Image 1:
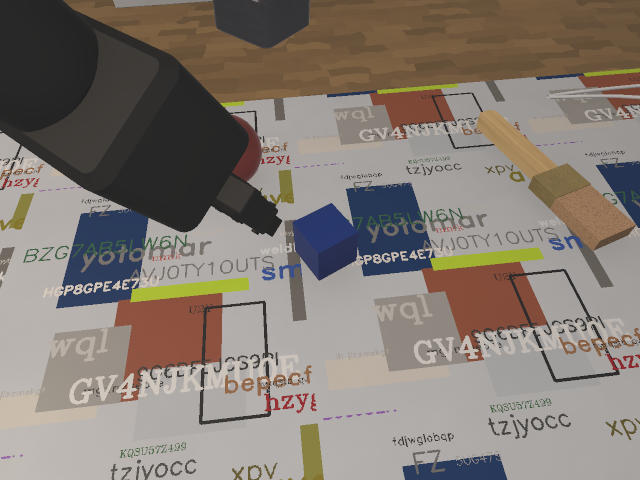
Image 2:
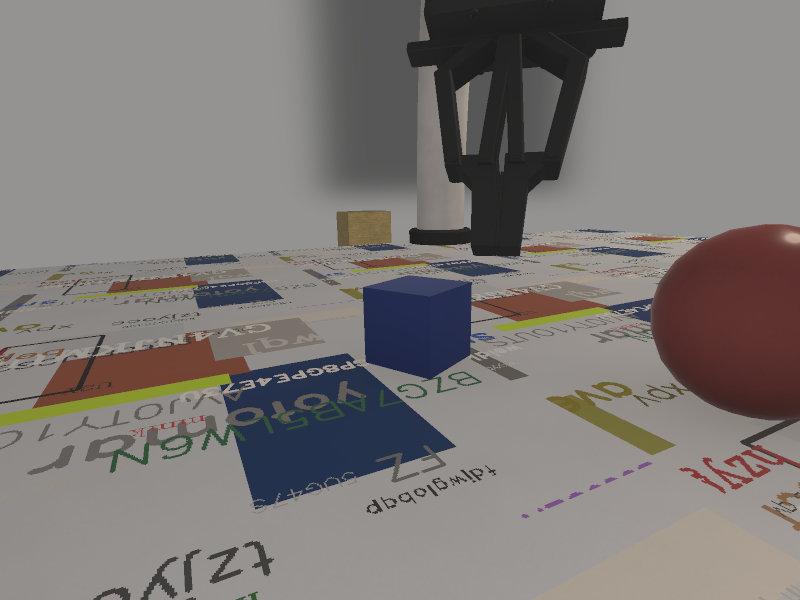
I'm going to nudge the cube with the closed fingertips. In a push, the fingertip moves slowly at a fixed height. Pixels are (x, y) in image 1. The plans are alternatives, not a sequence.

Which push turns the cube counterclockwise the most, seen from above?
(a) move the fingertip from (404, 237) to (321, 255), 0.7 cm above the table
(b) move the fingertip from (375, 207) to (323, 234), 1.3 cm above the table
(b)
